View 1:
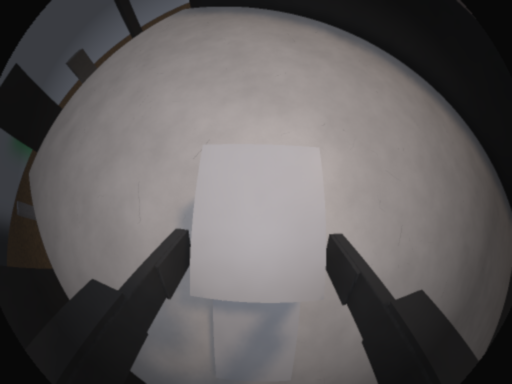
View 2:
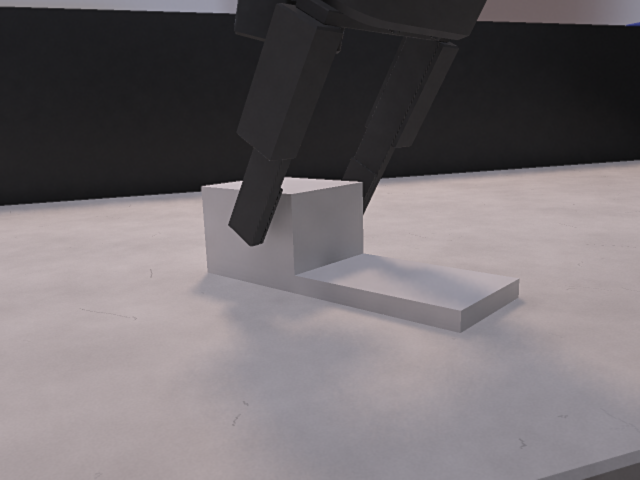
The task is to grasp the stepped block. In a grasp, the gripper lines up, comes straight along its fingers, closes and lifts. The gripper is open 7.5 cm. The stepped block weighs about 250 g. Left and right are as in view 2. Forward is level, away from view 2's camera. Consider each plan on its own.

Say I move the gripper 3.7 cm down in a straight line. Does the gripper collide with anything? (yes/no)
yes

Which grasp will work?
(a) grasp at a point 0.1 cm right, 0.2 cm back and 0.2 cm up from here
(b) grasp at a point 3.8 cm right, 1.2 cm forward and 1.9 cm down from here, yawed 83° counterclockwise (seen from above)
(a)

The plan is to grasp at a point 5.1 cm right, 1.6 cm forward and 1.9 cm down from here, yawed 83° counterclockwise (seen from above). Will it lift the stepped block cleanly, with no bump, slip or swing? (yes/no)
no
